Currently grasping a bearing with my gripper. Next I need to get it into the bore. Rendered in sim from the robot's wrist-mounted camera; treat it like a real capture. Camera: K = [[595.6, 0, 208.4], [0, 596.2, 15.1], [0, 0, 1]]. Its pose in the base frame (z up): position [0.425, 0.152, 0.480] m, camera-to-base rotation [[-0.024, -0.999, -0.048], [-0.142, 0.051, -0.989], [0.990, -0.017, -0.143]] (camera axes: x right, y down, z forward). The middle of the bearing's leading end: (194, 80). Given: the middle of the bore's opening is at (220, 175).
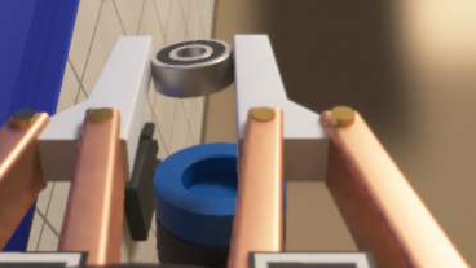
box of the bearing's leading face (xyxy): [153, 65, 234, 98]
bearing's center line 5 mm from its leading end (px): (192, 62)
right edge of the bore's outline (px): (259, 174)
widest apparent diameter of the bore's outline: 78 px
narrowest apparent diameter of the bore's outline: 42 px
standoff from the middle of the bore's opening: 0.0283 m
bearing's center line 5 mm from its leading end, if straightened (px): (193, 62)
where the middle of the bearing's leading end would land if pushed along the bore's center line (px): (196, 178)

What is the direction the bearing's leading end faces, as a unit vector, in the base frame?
[-0.97, -0.24, 0.05]

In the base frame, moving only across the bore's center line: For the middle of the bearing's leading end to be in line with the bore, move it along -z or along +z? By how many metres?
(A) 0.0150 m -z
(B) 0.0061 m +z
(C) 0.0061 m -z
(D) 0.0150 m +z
B

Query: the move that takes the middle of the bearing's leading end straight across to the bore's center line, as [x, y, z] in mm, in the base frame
[0.3, -2.1, 6.1]

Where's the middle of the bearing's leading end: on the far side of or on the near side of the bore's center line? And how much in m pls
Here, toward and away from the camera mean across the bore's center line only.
0.0012 m to the near side

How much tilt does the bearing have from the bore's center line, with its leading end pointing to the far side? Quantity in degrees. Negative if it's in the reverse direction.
0

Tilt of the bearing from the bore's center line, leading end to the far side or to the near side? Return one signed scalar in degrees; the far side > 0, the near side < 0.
0

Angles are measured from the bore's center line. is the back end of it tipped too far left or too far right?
left

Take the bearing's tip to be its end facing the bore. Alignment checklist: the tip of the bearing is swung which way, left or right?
right
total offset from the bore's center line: 0.0064 m
